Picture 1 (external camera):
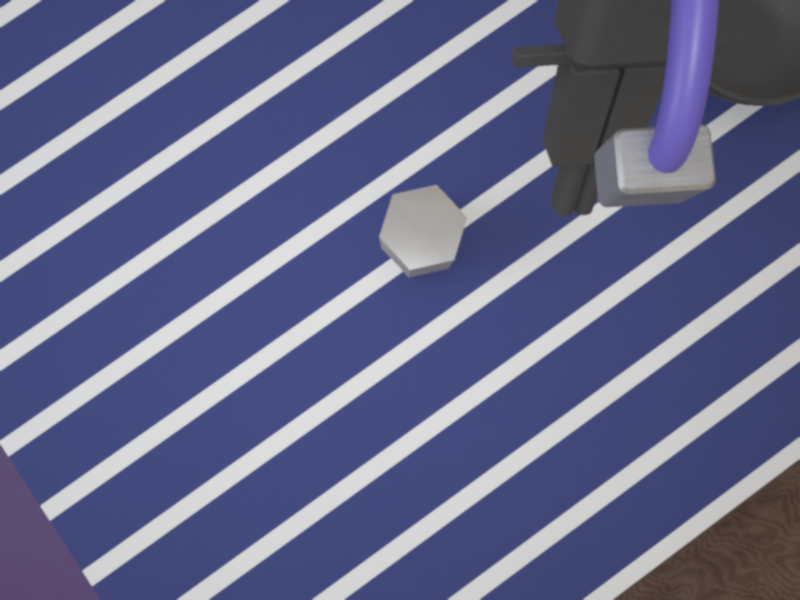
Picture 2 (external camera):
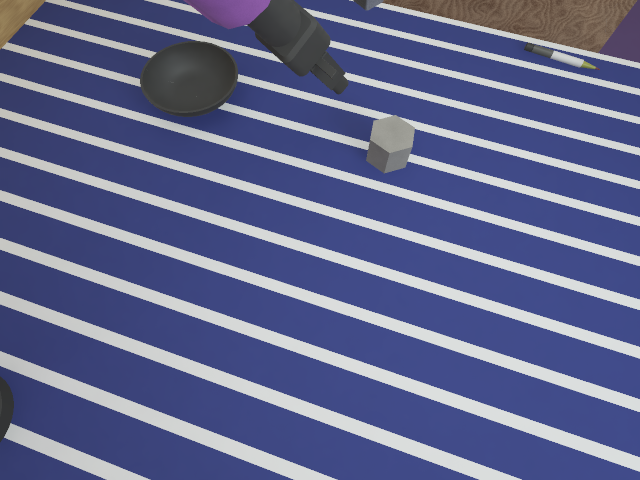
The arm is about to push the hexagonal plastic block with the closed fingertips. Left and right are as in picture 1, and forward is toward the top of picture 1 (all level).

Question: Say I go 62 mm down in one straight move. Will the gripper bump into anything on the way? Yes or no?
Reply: Yes
